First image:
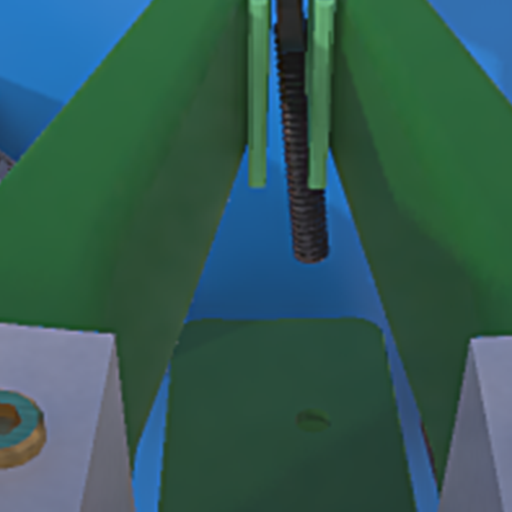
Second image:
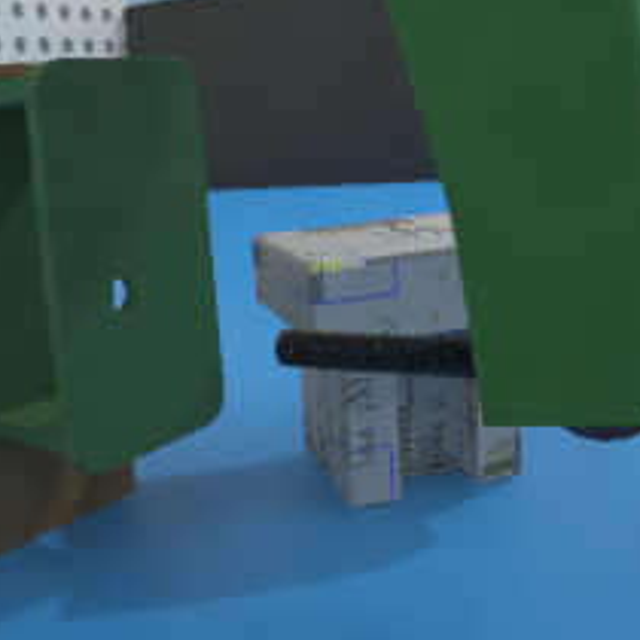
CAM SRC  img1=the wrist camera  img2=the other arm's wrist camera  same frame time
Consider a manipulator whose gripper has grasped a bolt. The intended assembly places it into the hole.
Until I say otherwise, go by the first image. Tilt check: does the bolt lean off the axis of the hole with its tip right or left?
right
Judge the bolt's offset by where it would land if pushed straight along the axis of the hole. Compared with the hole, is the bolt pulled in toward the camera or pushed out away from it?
Pushed out
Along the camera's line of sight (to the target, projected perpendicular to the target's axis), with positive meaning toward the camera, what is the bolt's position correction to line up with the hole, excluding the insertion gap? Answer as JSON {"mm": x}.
{"mm": 5.3}
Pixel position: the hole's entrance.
(313, 420)
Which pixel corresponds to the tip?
(311, 254)
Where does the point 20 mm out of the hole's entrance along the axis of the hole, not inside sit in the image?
(317, 318)
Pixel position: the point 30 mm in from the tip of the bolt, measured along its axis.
(295, 59)
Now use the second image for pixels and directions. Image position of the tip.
(283, 347)
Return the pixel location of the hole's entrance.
(123, 295)
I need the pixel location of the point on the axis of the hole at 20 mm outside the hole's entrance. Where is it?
(232, 303)
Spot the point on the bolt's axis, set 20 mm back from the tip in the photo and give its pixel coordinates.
(432, 356)
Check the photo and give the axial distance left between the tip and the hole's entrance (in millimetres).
27.2 mm
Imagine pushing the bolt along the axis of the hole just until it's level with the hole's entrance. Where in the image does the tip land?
(130, 330)
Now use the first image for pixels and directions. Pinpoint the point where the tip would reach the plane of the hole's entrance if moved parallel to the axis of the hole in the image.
(306, 396)
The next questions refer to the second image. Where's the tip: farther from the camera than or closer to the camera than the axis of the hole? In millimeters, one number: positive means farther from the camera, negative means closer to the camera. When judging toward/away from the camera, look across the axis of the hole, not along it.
+2.1
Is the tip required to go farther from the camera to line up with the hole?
no
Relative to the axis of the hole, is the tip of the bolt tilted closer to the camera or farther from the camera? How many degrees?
closer, 5°
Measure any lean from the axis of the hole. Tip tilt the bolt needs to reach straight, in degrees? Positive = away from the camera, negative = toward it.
+5°
